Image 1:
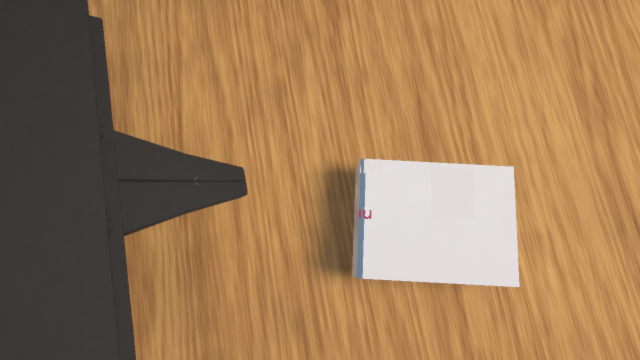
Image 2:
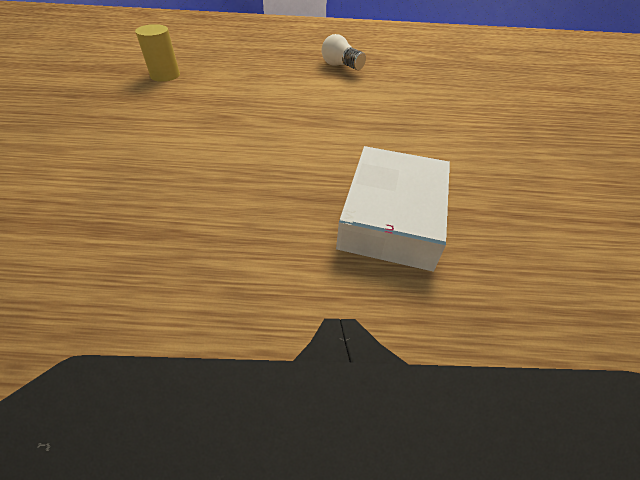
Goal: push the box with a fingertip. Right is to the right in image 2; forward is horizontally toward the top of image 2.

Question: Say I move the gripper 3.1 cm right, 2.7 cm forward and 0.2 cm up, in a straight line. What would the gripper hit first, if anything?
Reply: Nothing

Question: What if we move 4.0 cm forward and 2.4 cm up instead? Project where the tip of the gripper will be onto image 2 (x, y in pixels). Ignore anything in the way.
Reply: [340, 219]

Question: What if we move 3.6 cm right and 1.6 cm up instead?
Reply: [431, 306]
